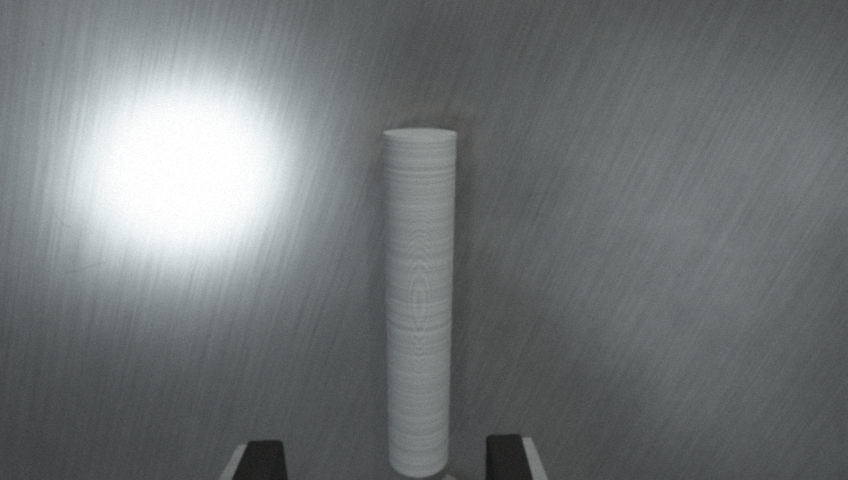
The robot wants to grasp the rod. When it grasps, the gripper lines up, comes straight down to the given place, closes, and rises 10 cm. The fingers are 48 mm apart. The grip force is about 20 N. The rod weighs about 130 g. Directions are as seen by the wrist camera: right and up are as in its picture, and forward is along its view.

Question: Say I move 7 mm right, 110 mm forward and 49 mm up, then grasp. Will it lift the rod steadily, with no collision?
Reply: No

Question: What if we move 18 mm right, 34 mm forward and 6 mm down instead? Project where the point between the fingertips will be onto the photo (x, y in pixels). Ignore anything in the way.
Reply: [453, 435]
